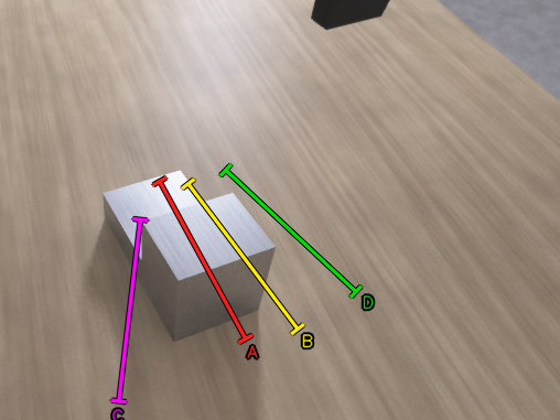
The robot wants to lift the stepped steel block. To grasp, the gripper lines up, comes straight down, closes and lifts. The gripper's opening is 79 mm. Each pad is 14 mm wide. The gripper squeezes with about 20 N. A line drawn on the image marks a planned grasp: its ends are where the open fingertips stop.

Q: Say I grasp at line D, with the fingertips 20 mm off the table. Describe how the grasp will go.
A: The fingers miss it, and close on air.
